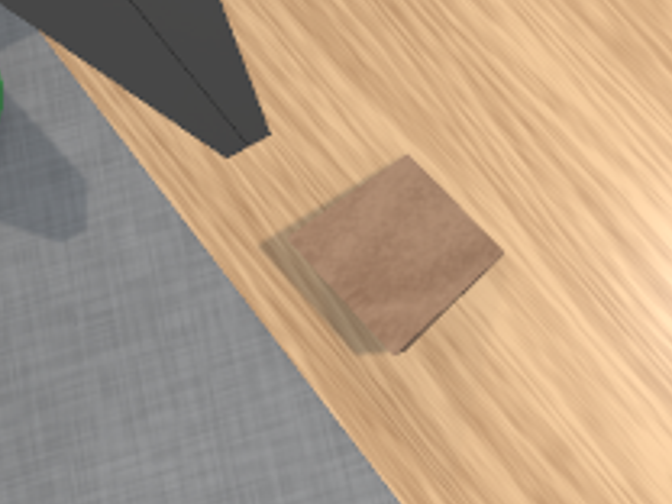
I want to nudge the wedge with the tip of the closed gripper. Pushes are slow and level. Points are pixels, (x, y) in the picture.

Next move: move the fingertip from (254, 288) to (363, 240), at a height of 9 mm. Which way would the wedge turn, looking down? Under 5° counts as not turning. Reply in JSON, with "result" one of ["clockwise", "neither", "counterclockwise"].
{"result": "clockwise"}
